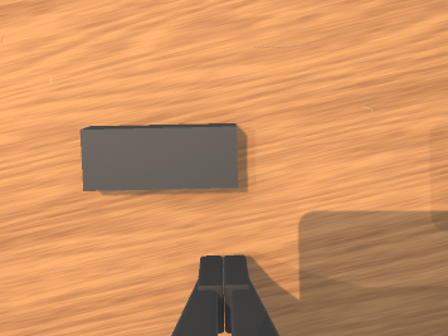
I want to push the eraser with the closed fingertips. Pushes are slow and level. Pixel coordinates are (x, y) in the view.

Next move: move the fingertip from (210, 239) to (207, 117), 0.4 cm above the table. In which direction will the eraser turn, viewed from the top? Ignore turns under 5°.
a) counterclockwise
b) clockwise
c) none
a
